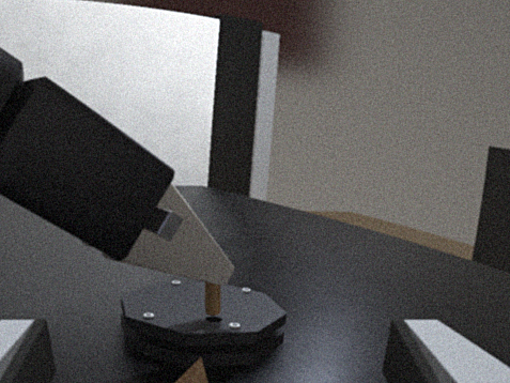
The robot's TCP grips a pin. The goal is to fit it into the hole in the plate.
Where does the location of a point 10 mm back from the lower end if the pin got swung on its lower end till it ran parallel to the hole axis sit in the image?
(214, 293)

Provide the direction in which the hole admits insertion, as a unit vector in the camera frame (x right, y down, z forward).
[-0.07, 0.94, 0.33]

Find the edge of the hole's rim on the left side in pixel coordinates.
(205, 318)

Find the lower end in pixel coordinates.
(212, 313)

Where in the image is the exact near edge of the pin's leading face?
(212, 315)

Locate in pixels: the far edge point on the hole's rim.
(214, 316)

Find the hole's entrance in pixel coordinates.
(213, 319)

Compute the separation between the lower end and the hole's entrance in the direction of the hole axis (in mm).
2 mm

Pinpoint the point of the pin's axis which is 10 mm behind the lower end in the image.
(212, 293)

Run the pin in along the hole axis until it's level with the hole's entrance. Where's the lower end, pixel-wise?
(212, 318)

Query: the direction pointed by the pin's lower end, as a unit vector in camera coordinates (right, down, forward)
[0.00, 0.93, 0.36]
